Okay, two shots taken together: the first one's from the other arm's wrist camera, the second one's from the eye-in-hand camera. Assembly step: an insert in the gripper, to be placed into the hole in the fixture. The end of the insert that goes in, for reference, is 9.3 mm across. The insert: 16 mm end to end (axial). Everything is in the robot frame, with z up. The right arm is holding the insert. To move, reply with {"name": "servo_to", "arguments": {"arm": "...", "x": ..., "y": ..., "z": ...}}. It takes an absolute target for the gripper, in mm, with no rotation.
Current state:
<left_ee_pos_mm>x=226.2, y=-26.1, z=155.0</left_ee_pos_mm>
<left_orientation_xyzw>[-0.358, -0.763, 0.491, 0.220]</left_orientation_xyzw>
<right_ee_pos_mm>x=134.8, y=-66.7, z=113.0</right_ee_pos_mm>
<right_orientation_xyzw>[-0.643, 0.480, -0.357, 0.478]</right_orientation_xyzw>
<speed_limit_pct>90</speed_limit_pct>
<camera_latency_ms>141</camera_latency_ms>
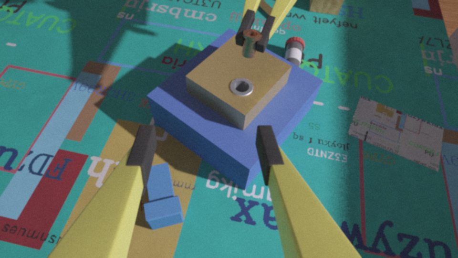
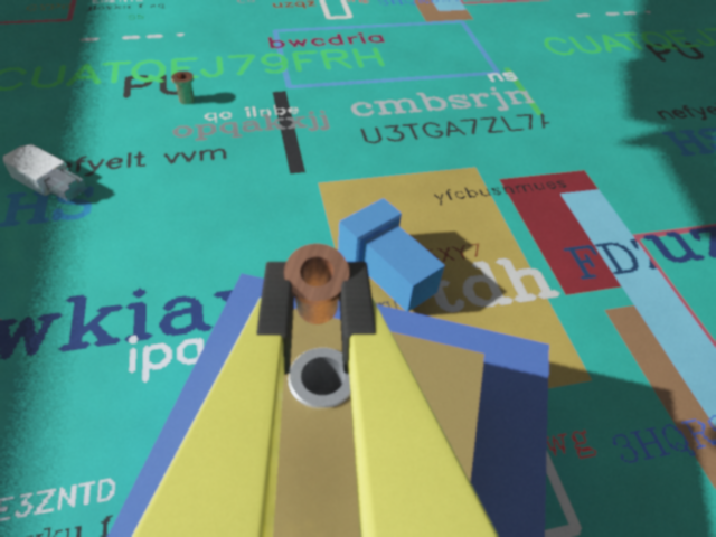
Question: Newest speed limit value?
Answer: 90%
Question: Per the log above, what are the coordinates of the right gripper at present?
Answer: x=134.8, y=-66.7, z=113.0
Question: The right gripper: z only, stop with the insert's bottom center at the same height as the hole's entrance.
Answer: {"name": "servo_to", "arguments": {"arm": "right", "x": 134.8, "y": -66.7, "z": 79.7}}
